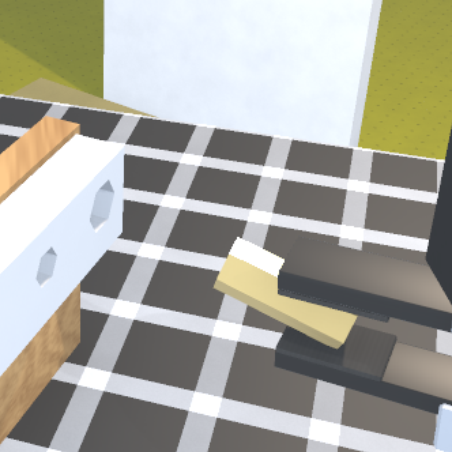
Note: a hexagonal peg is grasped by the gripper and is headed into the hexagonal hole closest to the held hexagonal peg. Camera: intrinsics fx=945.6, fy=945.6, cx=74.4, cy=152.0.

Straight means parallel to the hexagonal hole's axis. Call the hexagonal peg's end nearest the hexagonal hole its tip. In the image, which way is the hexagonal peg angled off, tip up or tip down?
Tip up

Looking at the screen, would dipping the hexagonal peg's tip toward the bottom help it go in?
Yes

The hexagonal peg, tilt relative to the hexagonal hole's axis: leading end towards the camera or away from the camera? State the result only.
towards
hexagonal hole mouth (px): (102, 206)
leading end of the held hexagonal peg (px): (225, 262)
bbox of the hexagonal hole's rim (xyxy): [90, 180, 113, 231]
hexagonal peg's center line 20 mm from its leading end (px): (284, 291)
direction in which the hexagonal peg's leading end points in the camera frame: [-0.88, -0.43, 0.21]
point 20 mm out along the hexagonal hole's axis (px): (156, 221)
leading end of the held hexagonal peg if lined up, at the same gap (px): (231, 243)
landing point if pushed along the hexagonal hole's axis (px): (96, 224)
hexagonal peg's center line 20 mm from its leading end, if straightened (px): (287, 280)
